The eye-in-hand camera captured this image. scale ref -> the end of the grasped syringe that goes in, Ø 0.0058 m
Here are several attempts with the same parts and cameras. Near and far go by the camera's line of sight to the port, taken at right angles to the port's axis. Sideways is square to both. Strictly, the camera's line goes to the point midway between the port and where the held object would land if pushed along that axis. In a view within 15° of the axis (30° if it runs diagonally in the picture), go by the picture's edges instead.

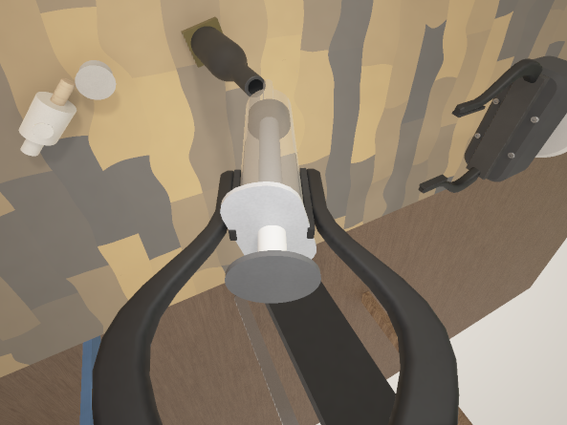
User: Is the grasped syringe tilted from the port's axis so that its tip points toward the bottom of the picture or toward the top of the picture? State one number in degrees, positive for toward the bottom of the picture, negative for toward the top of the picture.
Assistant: -22

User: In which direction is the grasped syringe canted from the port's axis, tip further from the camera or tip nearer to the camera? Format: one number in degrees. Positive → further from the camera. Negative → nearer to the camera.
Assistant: 12

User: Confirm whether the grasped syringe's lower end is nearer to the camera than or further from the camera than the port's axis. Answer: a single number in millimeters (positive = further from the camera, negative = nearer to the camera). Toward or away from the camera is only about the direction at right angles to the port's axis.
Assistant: 4
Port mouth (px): (255, 87)

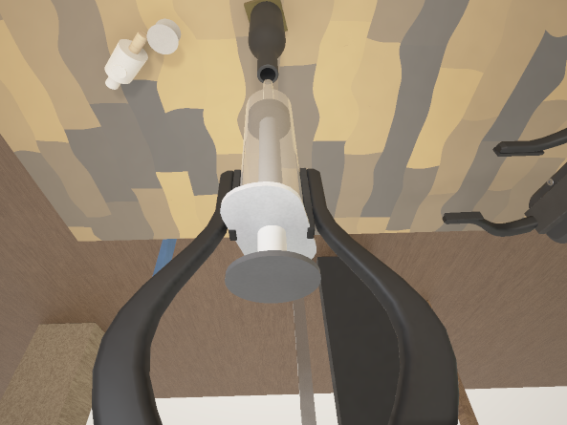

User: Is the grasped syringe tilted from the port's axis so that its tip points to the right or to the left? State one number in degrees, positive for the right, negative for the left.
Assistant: 0

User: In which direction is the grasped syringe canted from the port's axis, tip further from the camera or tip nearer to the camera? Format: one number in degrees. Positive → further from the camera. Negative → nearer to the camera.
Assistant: 0

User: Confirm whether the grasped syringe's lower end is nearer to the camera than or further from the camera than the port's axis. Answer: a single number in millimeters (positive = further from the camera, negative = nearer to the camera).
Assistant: 0
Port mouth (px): (267, 75)

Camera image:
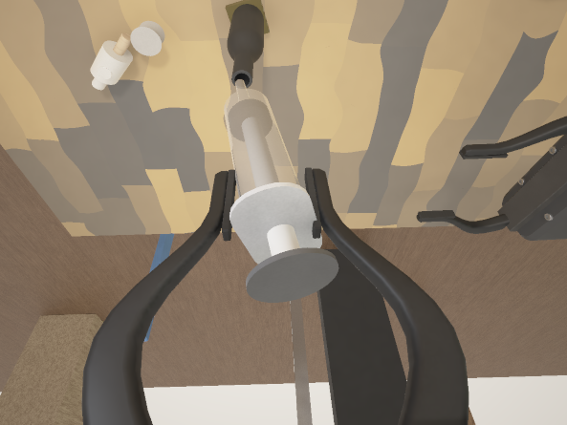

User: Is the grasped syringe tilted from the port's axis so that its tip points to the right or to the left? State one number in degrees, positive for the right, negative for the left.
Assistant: -11

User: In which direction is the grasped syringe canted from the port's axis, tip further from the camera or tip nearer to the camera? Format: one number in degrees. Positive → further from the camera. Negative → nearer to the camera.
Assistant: 2

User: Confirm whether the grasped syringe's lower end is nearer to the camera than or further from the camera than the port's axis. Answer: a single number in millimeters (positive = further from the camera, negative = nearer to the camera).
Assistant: -6
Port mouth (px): (242, 80)

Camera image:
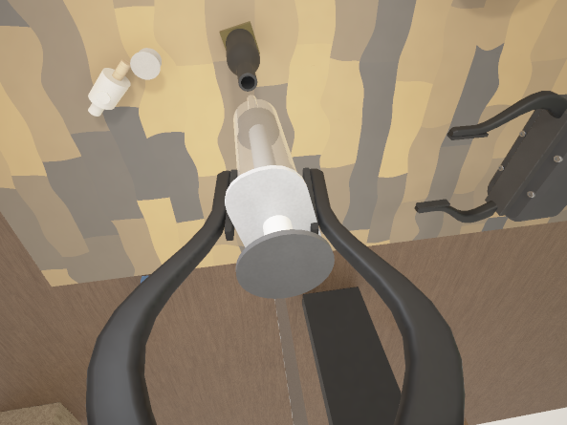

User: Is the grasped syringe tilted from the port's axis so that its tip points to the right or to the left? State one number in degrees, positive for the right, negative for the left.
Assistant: 0

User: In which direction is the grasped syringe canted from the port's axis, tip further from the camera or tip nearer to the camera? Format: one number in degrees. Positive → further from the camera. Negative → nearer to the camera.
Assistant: 0

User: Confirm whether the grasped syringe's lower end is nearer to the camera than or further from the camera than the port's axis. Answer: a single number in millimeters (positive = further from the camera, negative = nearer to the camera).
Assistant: -1
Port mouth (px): (248, 82)

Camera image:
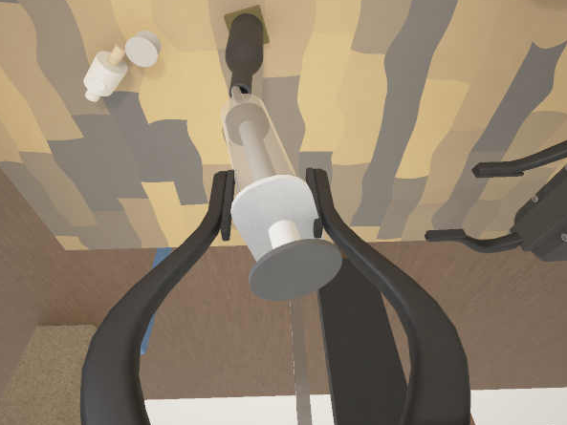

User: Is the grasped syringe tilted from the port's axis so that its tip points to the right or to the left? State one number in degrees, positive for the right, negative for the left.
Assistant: -12

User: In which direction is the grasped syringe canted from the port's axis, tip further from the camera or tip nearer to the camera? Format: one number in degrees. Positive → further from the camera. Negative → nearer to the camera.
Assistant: 5

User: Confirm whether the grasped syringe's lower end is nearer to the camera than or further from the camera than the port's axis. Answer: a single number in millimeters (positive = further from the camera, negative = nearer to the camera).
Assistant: -2
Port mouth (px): (240, 93)

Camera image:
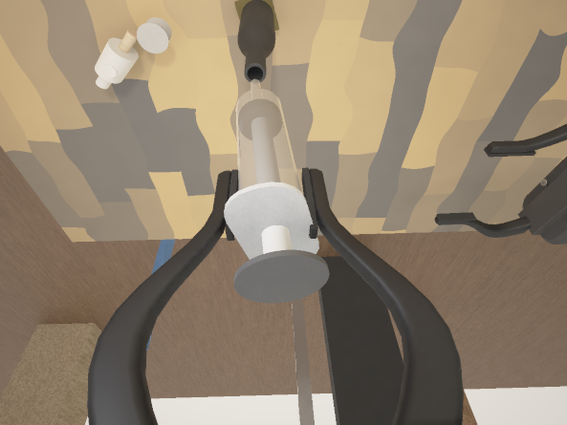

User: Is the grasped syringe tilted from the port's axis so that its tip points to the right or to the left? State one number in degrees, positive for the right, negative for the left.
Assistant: -5

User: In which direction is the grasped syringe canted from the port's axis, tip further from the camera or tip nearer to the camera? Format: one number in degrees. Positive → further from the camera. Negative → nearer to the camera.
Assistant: 0

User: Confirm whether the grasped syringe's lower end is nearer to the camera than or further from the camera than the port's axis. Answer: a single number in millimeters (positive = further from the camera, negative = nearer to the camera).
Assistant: 1
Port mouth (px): (255, 73)
